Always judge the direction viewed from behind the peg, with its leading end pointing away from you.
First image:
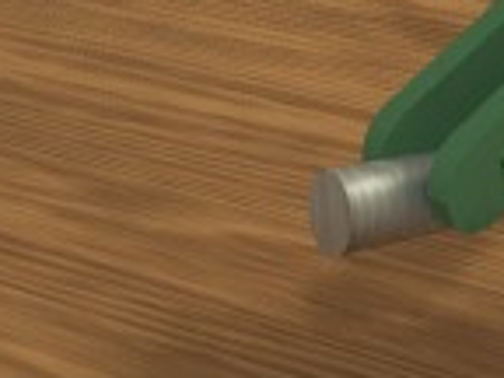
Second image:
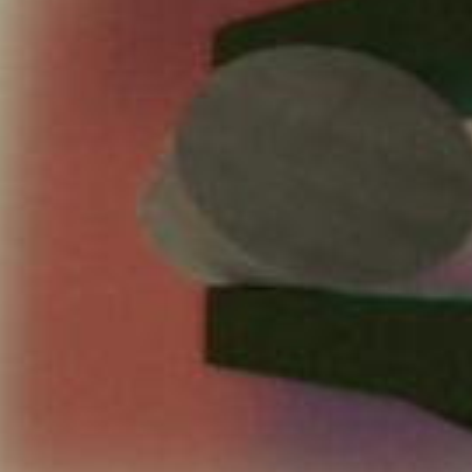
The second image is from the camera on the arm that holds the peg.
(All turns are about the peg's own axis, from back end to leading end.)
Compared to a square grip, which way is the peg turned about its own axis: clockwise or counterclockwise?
clockwise
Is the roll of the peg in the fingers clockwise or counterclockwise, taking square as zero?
clockwise
